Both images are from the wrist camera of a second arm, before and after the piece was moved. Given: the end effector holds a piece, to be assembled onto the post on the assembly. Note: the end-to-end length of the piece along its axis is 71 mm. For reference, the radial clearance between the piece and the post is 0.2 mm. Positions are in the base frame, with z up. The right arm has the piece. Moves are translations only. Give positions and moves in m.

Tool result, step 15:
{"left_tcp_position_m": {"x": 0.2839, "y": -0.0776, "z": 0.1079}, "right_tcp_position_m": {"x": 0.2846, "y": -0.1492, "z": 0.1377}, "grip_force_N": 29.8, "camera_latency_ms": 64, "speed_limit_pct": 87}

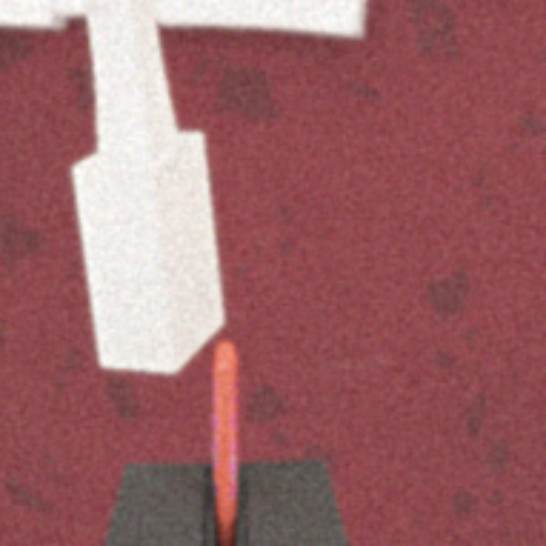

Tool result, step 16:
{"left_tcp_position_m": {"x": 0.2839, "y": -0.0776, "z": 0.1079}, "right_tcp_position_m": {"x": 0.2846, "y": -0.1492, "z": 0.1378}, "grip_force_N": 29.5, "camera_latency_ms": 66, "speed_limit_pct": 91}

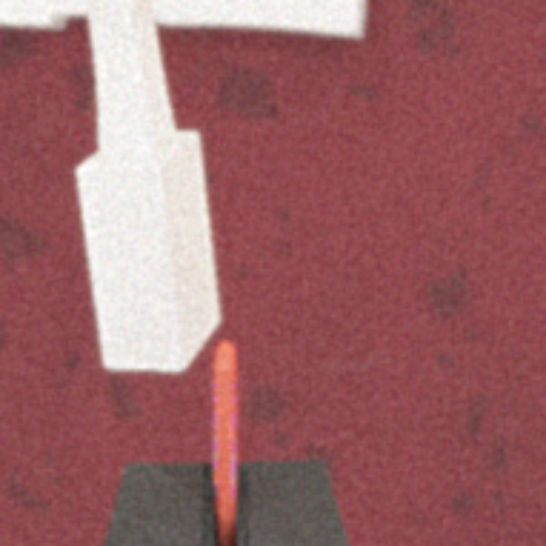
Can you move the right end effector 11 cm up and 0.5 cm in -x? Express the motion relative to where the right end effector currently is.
{"x": -0.0050, "y": 0.0000, "z": 0.1100}
